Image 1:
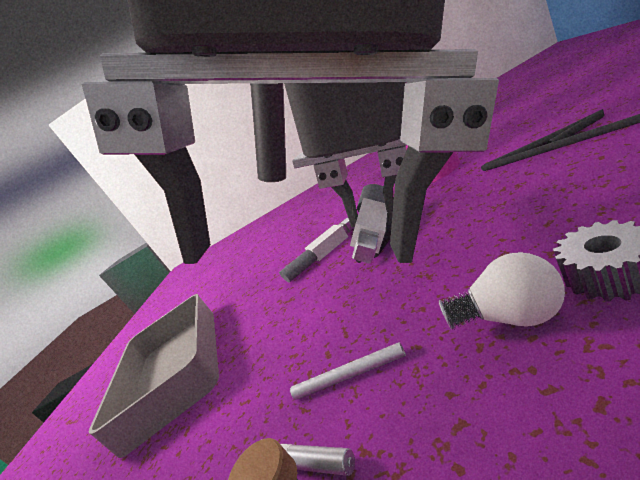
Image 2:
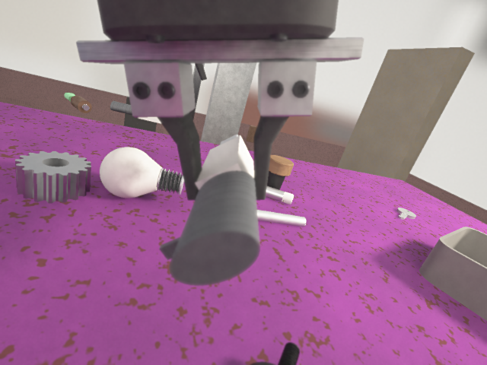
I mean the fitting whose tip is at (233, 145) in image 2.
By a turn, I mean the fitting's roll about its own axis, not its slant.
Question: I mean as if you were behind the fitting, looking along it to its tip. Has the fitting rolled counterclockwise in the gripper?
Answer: yes

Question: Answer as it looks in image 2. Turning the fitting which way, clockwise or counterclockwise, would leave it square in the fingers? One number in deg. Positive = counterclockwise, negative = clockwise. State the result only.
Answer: -25

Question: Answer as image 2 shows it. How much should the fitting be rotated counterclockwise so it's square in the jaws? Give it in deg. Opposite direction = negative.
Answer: -25
